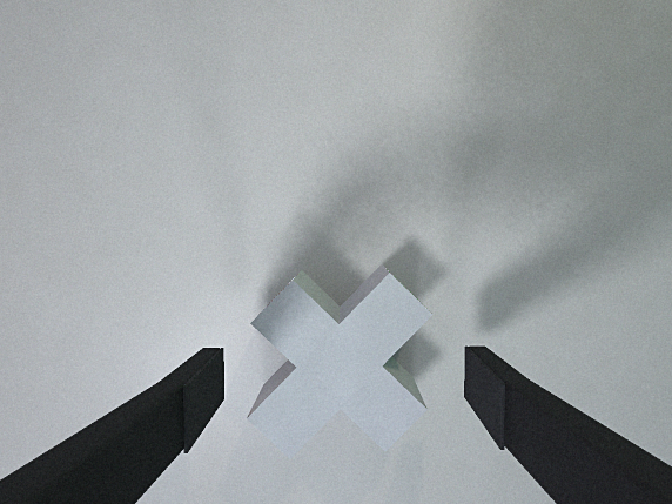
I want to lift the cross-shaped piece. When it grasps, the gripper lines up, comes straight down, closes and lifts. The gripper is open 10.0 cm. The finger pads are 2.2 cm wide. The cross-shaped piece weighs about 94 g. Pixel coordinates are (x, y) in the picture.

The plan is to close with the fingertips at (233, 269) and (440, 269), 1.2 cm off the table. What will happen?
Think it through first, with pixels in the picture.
Way in: clear.
The fingers overlap it by 1.6 cm from their tips.
They meet a corner or a slope.
That's too steep for friction to hold.
Answer: It slips out as the fingers close.
